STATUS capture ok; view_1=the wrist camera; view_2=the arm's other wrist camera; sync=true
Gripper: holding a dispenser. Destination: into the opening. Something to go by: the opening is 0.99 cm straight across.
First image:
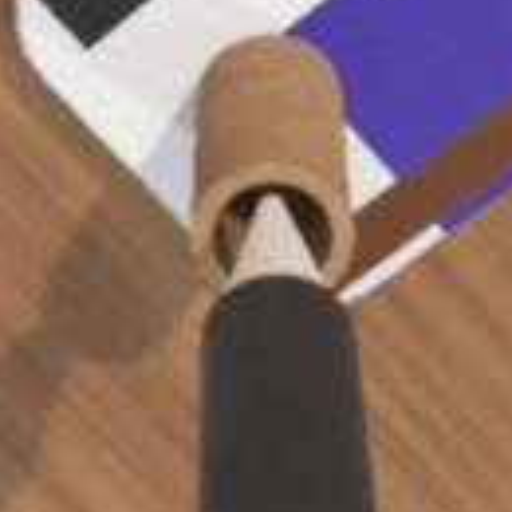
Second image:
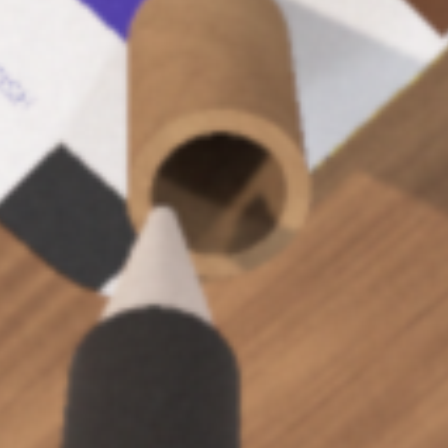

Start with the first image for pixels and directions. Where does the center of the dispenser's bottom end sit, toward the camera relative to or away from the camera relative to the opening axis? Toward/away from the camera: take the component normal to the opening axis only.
toward
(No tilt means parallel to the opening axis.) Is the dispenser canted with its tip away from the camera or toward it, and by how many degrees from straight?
Tip away from the camera, 2°
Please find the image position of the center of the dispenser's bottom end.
(271, 206)
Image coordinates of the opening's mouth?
(272, 237)
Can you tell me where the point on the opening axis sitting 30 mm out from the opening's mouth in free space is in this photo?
(277, 435)
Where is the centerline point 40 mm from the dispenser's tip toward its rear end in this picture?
(284, 467)
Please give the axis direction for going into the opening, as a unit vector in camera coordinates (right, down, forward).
[0.00, -0.54, 0.84]
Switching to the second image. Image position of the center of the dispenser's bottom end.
(162, 218)
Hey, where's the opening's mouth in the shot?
(218, 194)
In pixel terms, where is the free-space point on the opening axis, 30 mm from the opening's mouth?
(233, 409)
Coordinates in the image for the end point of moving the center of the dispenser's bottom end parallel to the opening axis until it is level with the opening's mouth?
(161, 201)
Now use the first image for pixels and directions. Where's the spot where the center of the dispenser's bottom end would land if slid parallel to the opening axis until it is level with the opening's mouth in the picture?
(271, 191)
